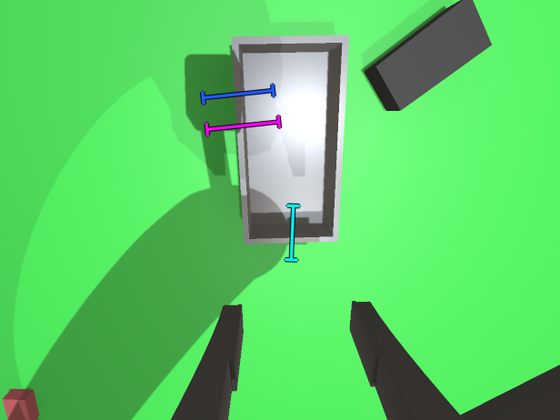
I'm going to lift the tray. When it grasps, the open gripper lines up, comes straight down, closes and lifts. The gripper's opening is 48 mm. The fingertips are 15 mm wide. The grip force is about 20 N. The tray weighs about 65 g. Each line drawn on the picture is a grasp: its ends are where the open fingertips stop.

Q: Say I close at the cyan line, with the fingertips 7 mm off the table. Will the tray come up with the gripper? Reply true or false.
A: true
